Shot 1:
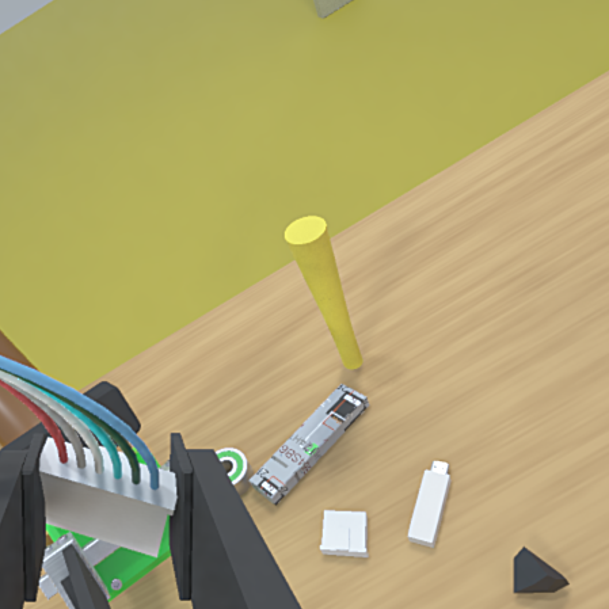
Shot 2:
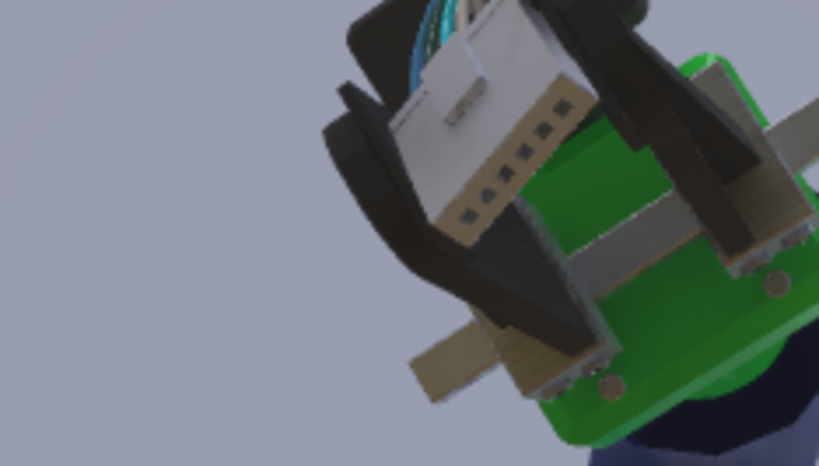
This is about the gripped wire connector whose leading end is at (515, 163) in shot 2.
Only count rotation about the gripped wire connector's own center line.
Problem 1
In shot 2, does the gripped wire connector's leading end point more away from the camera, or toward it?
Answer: toward
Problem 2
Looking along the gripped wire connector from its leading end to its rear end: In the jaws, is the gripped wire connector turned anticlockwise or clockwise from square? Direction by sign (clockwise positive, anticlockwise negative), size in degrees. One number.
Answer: -17
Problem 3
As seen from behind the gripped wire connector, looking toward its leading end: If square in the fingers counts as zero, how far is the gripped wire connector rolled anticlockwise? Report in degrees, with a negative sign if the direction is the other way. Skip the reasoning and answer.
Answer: -17
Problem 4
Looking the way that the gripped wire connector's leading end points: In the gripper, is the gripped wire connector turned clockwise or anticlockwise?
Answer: clockwise
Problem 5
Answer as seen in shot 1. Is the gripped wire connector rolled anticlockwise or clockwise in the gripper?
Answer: clockwise
